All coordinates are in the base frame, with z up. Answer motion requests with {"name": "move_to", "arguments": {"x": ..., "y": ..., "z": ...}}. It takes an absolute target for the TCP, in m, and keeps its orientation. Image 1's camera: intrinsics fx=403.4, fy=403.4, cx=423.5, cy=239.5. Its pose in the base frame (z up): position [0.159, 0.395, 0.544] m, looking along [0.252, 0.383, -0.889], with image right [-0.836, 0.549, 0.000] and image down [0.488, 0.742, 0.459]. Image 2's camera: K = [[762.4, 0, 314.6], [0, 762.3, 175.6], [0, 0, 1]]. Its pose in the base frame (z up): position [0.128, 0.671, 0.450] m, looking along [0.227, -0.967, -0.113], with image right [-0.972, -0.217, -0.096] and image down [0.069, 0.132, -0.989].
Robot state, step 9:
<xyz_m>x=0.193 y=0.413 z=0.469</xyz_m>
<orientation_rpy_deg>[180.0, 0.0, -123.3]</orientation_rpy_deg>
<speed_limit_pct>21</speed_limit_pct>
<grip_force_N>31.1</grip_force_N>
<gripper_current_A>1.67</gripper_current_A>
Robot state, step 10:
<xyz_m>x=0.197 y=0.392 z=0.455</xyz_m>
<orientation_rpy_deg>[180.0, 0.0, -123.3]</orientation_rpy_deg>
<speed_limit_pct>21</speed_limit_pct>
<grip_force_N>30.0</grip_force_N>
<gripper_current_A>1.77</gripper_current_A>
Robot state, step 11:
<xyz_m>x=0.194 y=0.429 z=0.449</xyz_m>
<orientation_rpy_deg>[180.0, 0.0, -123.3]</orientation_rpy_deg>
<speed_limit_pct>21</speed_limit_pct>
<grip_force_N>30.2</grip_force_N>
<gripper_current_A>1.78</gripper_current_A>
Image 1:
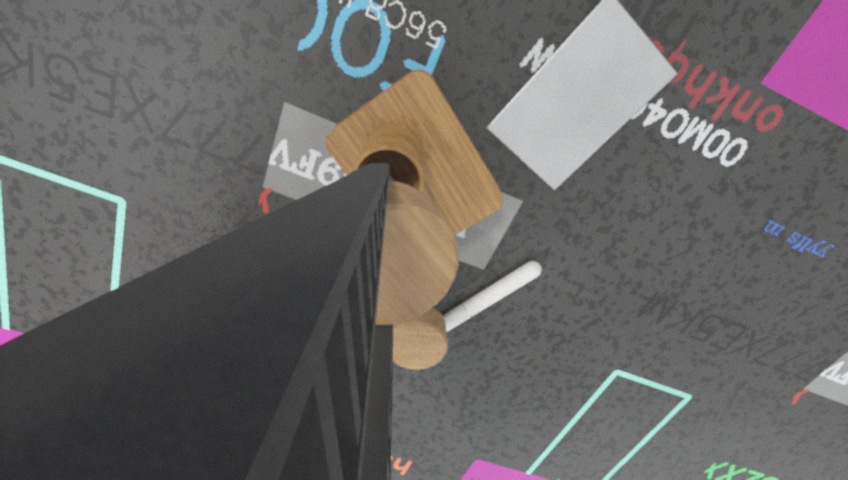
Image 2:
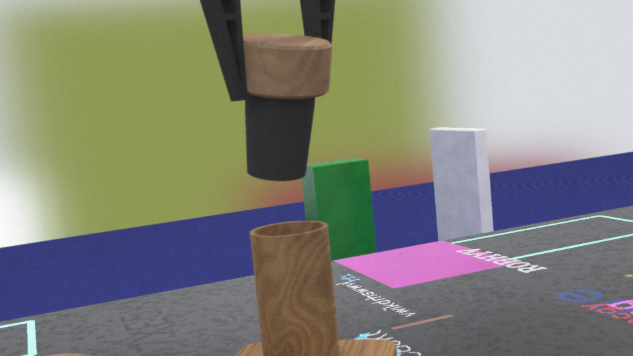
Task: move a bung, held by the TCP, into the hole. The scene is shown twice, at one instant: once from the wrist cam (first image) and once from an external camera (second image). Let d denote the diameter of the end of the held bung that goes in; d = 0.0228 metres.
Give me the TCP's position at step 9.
x=0.193 y=0.413 z=0.469

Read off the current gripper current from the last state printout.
1.78 A
